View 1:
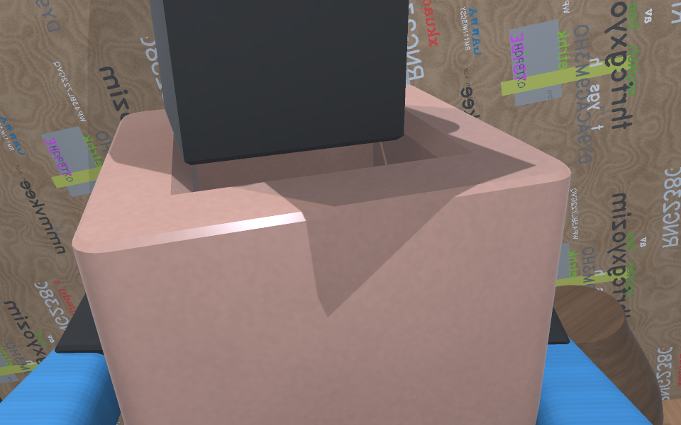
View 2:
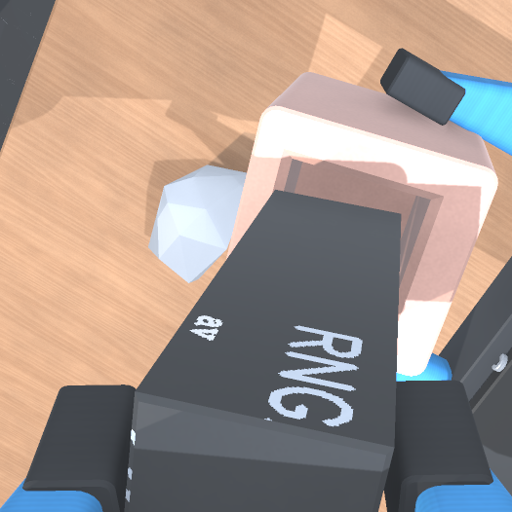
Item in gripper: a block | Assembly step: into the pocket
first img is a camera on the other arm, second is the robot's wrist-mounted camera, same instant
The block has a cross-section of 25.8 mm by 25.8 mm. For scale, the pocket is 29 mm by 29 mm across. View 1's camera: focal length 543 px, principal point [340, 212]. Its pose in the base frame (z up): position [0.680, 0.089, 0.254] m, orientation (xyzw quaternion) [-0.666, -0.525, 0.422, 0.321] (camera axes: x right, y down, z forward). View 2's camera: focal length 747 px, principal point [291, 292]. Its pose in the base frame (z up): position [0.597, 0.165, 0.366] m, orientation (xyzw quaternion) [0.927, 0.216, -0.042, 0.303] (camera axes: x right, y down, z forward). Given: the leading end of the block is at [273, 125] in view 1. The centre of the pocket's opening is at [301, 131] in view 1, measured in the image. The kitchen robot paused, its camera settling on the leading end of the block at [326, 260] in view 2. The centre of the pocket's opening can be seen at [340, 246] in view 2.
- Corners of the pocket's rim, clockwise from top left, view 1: [188, 117], [371, 97], [449, 149], [190, 185]
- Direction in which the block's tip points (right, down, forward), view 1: [0.01, 0.91, 0.41]
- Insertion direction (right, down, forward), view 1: [0.05, 0.91, 0.42]
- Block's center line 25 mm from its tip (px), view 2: [312, 305]
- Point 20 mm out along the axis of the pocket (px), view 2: [330, 284]
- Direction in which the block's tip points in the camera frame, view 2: [0.14, -0.36, 0.92]
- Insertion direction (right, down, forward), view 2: [0.15, -0.40, 0.90]
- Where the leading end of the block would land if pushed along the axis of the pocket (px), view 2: [327, 258]
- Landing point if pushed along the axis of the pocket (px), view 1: [273, 130]

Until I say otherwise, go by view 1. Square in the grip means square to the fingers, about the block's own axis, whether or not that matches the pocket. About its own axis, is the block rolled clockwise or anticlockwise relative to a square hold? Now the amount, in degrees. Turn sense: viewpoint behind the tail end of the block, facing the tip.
10 deg clockwise

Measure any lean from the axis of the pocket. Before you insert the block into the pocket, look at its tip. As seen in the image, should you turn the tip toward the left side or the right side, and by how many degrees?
The right side, 2 degrees

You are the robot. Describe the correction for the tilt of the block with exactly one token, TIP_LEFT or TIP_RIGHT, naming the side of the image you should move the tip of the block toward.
TIP_RIGHT

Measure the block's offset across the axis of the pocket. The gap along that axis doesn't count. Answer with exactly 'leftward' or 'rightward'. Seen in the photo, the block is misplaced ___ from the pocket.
leftward

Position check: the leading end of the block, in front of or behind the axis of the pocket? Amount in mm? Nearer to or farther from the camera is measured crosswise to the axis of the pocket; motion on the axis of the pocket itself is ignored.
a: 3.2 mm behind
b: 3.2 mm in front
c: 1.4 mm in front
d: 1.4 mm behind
d

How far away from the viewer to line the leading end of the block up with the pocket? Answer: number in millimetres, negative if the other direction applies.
-1.4

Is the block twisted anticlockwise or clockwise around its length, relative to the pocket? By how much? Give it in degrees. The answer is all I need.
6 deg anticlockwise

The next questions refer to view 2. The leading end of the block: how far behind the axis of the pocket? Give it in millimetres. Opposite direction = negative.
3.3

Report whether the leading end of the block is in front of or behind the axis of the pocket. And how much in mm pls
3.3 mm behind

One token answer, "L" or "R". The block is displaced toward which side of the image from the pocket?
L

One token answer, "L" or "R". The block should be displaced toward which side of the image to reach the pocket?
R
